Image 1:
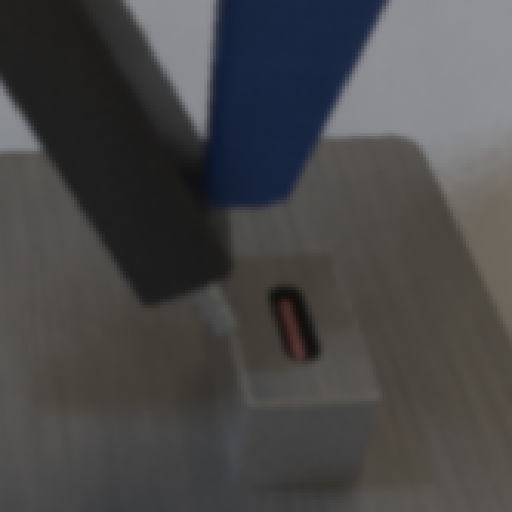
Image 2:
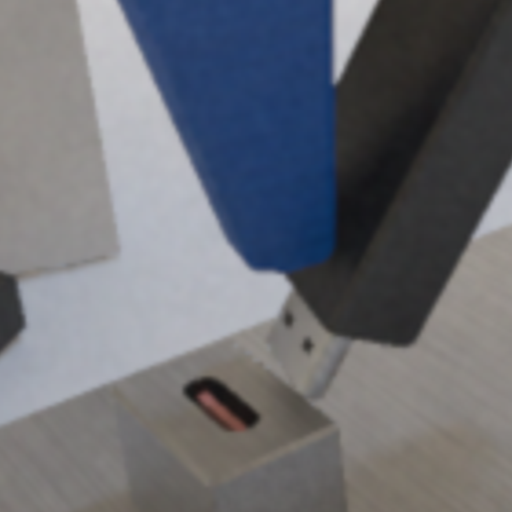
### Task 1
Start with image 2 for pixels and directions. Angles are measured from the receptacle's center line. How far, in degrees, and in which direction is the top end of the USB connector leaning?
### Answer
31° to the right
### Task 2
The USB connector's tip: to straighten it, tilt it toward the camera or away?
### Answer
Away, by 2°.
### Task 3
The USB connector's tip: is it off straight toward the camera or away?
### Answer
Toward, by 2°.
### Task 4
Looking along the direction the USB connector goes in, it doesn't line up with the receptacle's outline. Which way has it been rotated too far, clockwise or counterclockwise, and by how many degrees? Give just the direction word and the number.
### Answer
clockwise 6
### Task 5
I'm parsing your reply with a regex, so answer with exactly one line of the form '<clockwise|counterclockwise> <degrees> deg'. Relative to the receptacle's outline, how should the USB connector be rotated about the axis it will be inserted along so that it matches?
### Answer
counterclockwise 6 deg
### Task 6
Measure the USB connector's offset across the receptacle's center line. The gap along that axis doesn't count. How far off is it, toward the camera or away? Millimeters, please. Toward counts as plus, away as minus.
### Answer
-1.4 mm
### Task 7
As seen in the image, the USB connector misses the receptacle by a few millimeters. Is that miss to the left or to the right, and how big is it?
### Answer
To the right, 5.8 mm
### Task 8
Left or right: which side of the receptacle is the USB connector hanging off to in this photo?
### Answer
right
